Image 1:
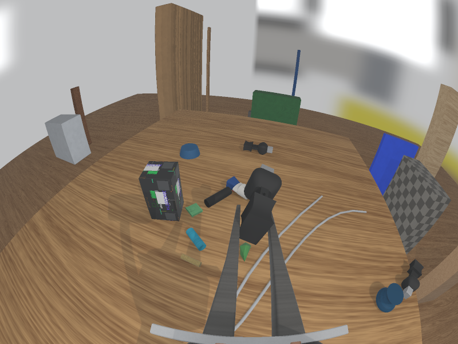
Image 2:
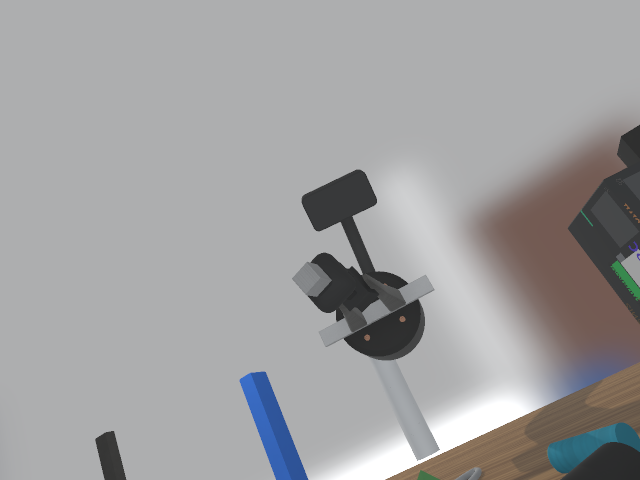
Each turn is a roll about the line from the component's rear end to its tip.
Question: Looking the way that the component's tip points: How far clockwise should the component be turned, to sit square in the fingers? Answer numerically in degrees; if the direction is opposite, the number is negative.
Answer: -16
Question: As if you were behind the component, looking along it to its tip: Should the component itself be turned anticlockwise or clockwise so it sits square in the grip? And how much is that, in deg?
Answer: 16° anticlockwise
